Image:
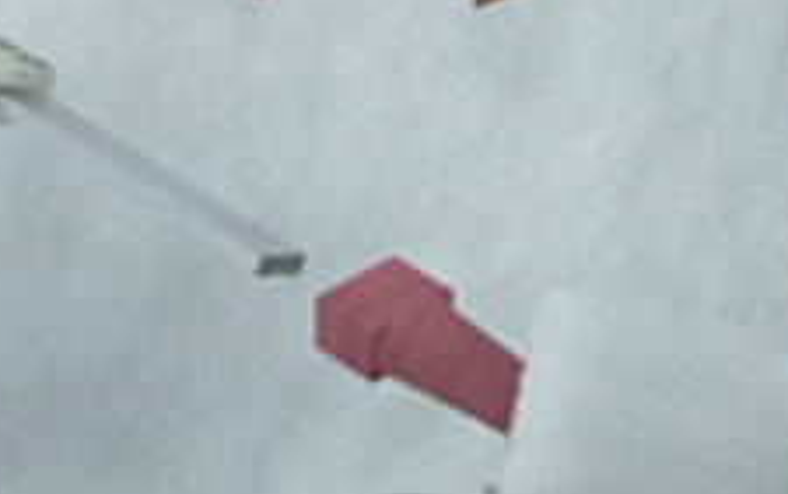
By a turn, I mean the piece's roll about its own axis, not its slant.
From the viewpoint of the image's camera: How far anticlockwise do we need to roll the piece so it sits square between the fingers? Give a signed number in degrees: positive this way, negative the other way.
-23

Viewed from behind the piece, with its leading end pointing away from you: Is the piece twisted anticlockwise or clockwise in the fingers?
anticlockwise

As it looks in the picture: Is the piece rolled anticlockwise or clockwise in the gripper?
anticlockwise

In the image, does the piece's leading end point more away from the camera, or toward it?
away
